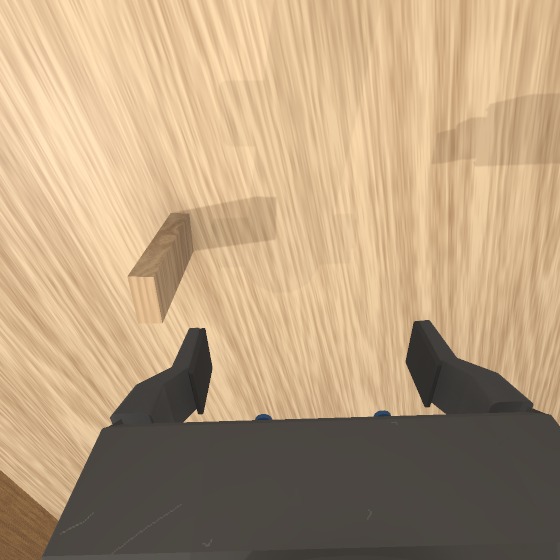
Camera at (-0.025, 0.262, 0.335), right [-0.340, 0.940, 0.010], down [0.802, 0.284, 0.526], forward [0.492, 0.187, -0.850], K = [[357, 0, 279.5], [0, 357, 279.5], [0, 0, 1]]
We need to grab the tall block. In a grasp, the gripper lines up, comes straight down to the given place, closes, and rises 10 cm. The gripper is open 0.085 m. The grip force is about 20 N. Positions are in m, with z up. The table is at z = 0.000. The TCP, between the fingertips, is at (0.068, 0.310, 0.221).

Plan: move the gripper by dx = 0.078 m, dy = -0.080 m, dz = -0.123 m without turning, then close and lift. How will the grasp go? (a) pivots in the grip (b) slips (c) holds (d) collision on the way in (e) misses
c
